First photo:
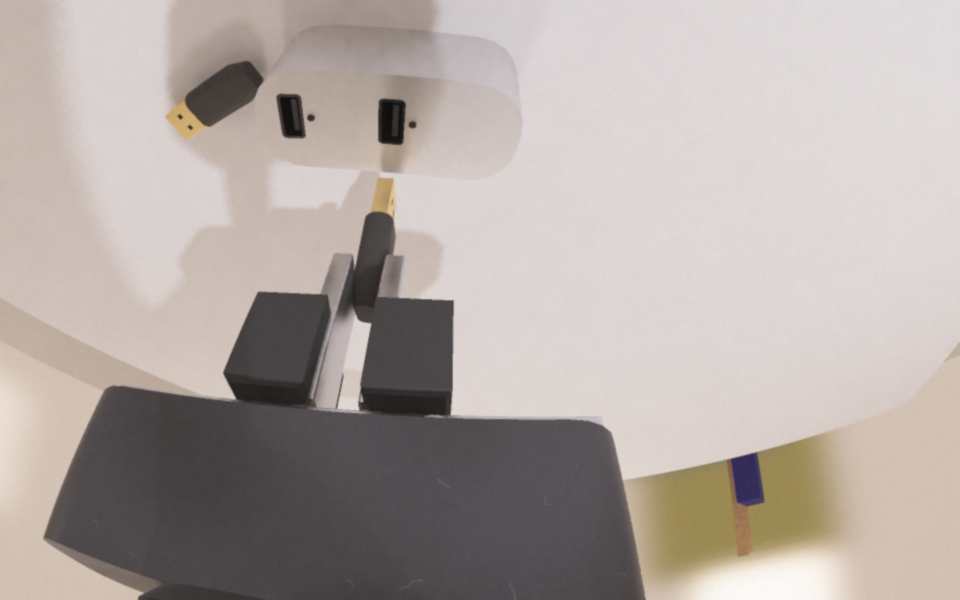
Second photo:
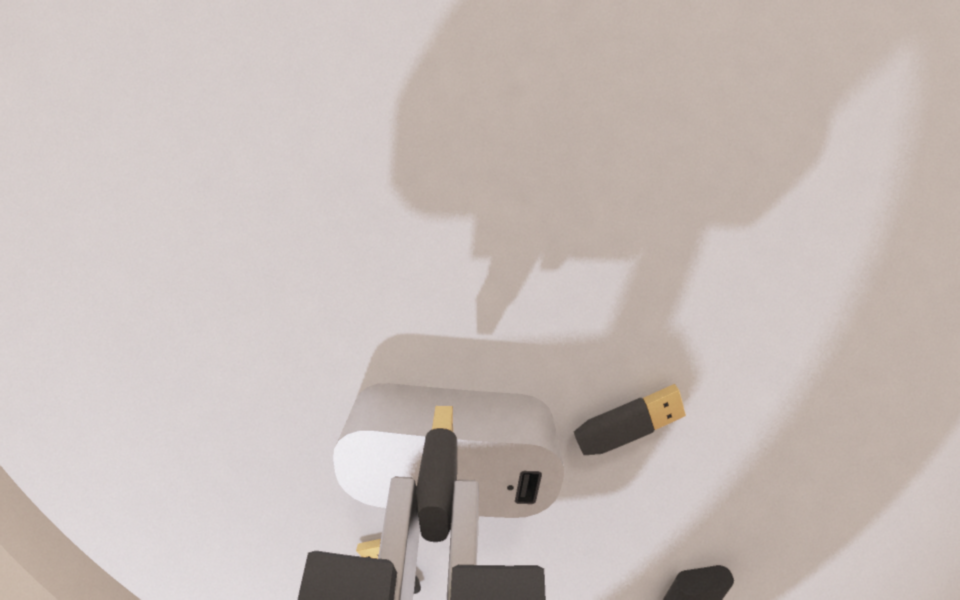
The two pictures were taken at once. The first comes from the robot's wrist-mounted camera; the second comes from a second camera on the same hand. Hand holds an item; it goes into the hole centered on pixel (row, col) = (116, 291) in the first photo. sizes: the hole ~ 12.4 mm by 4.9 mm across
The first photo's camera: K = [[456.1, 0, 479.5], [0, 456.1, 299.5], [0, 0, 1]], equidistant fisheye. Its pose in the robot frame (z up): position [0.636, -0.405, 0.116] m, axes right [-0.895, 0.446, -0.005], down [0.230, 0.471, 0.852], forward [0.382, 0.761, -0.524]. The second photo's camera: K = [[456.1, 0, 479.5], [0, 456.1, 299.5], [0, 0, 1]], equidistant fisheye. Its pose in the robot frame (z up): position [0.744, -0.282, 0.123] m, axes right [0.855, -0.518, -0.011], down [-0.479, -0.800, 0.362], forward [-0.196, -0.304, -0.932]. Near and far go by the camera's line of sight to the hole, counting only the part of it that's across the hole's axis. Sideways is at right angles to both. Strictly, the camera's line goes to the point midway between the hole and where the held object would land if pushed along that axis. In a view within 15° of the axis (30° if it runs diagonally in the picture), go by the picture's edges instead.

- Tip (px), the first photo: (387, 191)
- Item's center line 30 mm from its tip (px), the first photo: (370, 287)
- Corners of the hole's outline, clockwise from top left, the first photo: (279, 96), (297, 96), (302, 136), (285, 135)
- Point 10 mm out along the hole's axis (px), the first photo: (279, 141)
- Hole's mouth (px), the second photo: (528, 488)
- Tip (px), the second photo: (444, 425)
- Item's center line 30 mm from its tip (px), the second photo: (436, 500)
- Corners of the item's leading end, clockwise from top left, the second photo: (435, 405), (452, 405), (453, 444), (436, 443)
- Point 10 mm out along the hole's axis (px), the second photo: (530, 512)
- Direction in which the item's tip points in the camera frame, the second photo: [-0.01, -0.28, 0.96]
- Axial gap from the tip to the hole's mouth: 0.16 cm
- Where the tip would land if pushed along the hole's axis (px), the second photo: (445, 421)
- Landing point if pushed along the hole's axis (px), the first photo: (388, 187)
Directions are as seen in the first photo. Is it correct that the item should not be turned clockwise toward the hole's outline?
No
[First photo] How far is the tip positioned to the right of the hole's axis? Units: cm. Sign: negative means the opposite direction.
+3.07
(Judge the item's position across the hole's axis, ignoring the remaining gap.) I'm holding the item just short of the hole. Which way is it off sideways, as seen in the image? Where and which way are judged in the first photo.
Right.
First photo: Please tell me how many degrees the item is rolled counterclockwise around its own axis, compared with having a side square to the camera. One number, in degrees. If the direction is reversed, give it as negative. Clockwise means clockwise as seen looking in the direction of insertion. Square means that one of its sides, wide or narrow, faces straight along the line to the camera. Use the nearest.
+11
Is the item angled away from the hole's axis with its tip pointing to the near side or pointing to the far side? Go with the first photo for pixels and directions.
Near side
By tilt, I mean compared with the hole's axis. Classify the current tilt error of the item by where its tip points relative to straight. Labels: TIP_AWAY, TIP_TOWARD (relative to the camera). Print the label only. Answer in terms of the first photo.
TIP_TOWARD
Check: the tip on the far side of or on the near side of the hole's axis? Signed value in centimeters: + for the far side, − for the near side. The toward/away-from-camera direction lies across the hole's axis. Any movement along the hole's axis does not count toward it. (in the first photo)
+1.45
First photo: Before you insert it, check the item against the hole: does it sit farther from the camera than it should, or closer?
Farther
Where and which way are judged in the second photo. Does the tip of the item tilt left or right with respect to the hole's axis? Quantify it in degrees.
Left, 1 degree
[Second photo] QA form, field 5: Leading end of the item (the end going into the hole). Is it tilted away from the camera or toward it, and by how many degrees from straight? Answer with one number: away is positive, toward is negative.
5°
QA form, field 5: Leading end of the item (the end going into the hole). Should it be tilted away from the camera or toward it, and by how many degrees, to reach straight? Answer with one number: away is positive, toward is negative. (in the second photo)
-5°
